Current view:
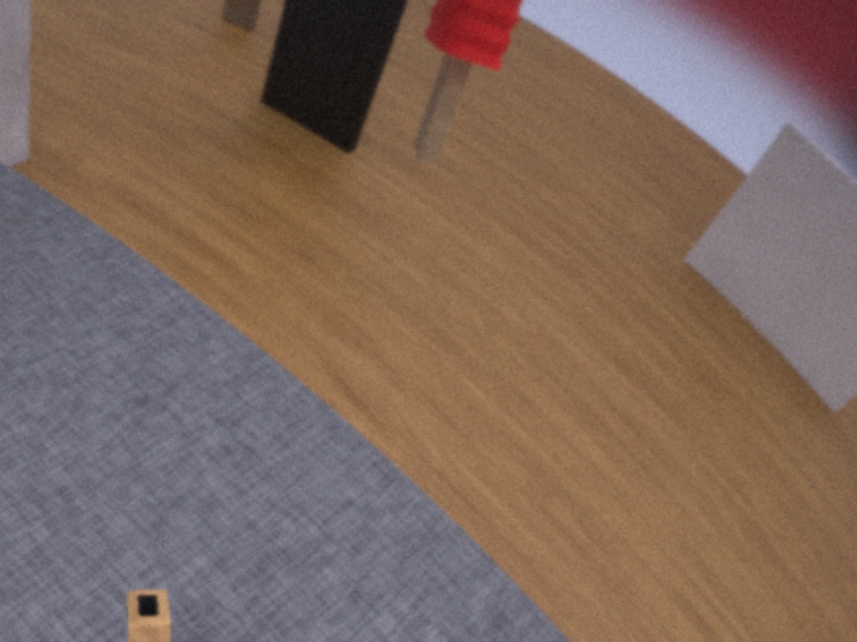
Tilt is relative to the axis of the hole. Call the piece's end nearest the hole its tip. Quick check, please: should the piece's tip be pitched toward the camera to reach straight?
Yes
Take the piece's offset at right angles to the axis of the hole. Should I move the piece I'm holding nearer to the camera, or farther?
I should move it nearer.
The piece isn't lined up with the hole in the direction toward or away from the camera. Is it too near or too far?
Too far
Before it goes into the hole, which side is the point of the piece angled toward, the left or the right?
It's angled toward the left.
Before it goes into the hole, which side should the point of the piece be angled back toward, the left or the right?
It should be angled back toward the right.
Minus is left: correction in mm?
-28 mm
